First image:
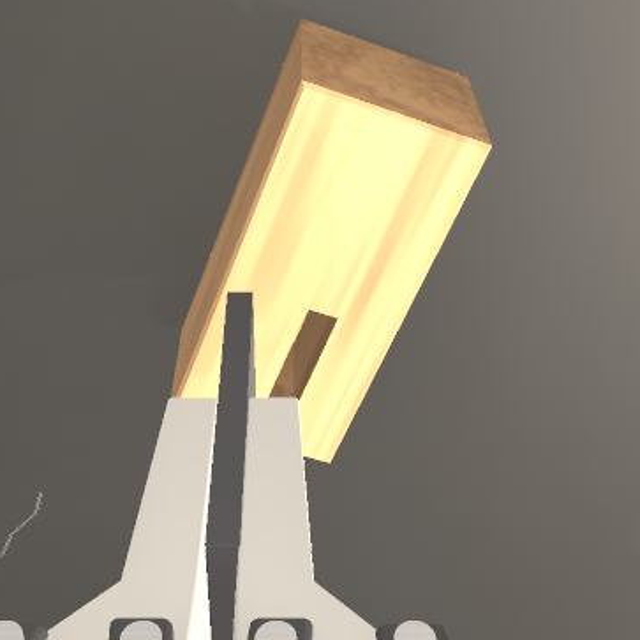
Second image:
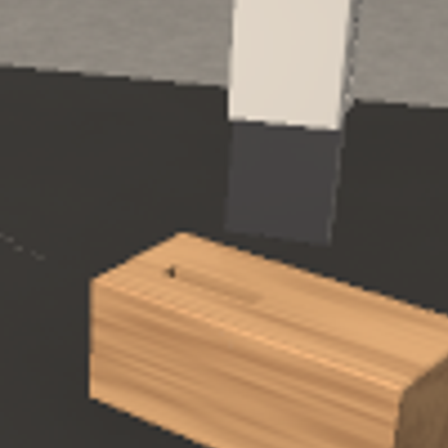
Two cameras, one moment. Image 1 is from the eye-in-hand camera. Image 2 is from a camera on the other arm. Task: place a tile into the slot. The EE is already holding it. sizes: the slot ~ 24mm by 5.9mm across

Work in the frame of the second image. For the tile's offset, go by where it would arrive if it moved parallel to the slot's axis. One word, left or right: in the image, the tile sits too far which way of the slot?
right
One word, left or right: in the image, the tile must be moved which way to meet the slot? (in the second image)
left
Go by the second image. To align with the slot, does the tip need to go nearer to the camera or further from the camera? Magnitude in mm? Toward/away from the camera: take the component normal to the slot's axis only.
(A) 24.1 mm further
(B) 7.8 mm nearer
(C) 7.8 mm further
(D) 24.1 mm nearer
B
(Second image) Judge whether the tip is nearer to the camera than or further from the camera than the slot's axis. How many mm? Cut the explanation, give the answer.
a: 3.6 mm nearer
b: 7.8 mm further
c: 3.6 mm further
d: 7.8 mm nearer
b
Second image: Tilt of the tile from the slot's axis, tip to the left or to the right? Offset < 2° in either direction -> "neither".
neither
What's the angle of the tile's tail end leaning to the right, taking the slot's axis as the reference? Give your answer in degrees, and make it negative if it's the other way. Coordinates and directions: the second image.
0
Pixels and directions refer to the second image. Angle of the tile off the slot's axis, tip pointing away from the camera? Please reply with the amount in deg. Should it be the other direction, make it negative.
1
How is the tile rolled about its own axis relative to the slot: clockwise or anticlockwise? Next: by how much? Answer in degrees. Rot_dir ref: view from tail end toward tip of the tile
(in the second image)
20° anticlockwise
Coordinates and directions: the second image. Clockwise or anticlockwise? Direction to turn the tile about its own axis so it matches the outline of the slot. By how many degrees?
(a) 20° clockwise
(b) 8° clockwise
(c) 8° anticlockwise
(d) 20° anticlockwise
a
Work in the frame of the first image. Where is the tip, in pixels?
(242, 344)
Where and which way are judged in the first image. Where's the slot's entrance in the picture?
(300, 363)
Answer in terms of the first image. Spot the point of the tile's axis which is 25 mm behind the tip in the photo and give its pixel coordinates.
(236, 441)
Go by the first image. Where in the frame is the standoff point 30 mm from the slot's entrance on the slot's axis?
(300, 477)
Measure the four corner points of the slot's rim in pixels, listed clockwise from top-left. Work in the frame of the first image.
(308, 309), (338, 318), (293, 413), (264, 405)
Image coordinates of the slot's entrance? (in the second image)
(212, 284)
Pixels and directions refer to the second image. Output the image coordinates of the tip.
(277, 234)
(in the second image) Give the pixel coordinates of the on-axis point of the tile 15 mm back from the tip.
(283, 170)
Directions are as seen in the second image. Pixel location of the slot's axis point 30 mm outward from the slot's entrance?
(221, 153)
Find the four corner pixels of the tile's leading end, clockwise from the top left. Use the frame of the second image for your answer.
(229, 223), (330, 238), (326, 246), (224, 231)
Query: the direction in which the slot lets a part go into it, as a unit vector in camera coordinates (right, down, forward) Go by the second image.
[0.01, 0.86, 0.51]
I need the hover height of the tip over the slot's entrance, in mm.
9.2
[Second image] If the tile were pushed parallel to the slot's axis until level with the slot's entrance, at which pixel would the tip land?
(273, 273)
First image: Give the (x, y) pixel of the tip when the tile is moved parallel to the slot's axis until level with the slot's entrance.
(244, 314)
